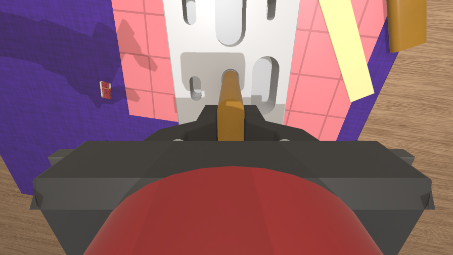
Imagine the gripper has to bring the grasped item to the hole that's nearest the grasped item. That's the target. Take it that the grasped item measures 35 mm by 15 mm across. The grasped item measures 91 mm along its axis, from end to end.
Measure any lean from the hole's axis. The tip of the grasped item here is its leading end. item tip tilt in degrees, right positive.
4

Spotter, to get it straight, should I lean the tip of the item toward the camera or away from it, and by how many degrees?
Toward the camera, 3°

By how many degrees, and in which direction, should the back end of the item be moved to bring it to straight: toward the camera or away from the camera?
3°, away from the camera
